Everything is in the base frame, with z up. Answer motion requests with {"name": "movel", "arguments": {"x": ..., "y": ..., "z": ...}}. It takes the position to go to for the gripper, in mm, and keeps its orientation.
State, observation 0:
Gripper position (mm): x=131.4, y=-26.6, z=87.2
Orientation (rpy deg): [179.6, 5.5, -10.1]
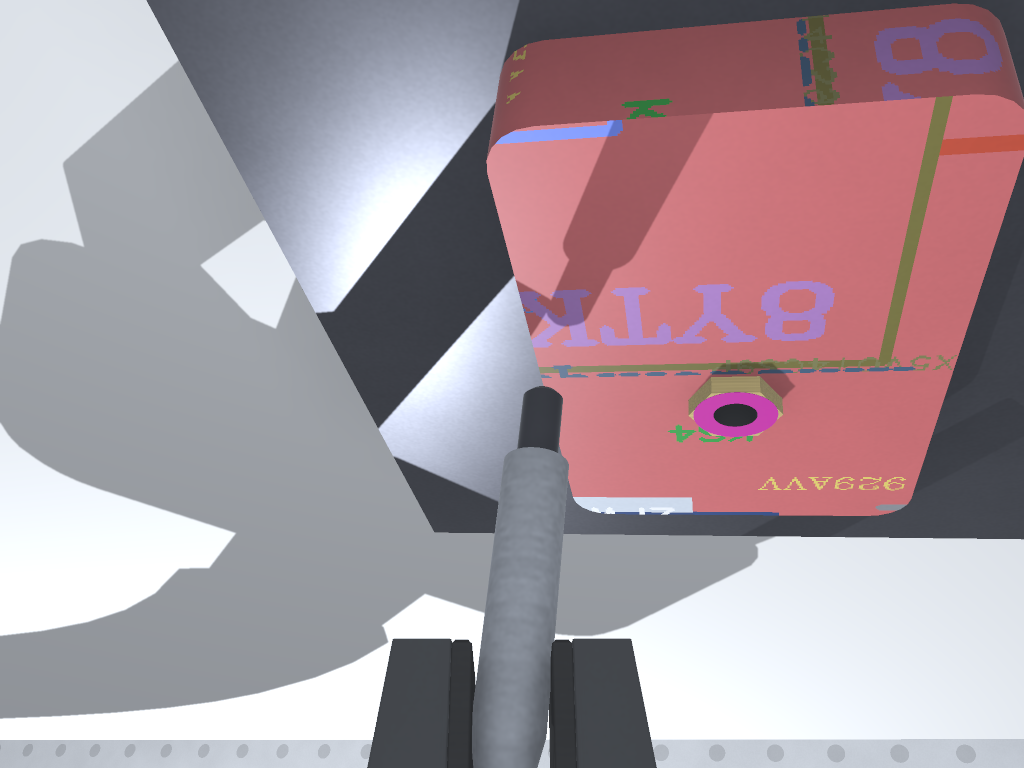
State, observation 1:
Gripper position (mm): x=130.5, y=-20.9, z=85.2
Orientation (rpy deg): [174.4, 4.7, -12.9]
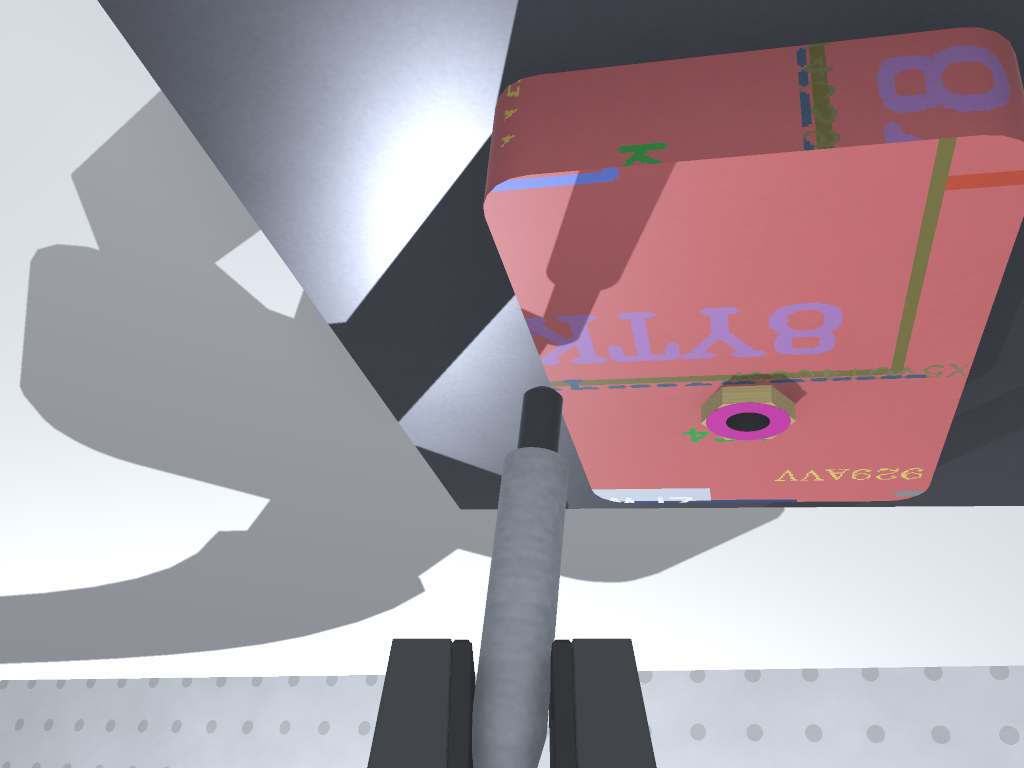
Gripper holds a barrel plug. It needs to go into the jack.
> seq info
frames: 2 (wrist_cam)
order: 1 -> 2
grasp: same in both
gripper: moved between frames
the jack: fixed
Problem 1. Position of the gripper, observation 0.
x=131.4, y=-26.6, z=87.2

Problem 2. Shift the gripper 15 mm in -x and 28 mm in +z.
{"name": "movel", "arguments": {"x": 115.5, "y": -20.9, "z": 113.2}}

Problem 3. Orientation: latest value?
[174.4, 4.7, -12.9]
